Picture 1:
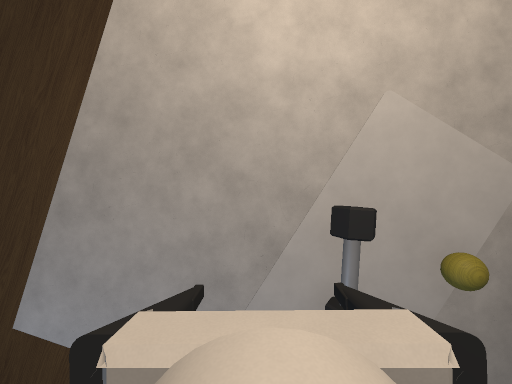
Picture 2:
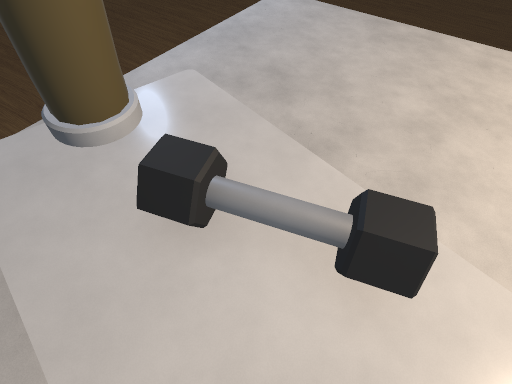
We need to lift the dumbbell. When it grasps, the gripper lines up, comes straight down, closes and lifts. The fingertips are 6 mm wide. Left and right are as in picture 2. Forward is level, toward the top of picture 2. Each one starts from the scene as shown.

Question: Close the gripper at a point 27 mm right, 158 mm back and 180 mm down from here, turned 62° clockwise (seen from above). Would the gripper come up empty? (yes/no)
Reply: yes

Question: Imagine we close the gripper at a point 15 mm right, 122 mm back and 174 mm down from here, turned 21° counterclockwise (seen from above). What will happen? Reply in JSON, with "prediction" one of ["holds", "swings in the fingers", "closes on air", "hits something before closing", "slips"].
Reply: {"prediction": "slips"}
